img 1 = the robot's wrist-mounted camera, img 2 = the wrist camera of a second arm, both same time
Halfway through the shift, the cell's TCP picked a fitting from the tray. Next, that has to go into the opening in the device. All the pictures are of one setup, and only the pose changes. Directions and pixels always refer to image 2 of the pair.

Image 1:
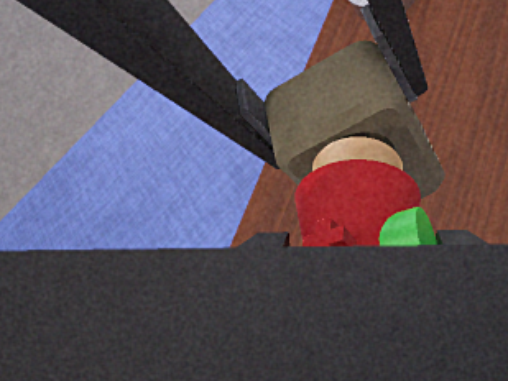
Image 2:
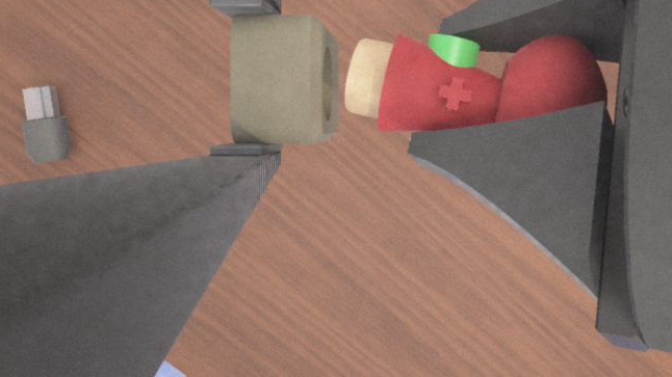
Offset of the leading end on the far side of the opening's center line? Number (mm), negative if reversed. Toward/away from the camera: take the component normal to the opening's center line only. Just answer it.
-7
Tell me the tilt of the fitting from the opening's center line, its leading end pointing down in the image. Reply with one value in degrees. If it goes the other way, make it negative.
-12
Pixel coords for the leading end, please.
[355, 74]

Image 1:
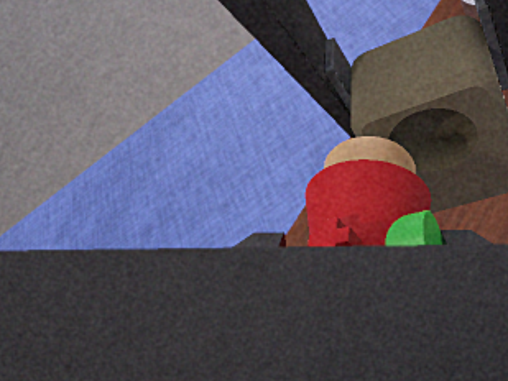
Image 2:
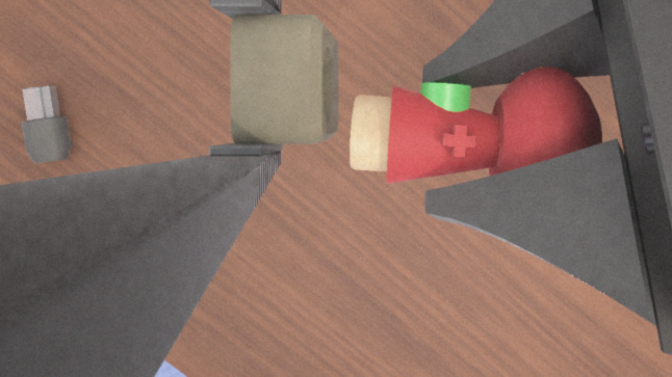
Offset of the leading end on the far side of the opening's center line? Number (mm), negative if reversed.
-6
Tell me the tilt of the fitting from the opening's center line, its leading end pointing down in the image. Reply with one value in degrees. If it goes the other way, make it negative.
-4
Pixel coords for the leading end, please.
[354, 131]
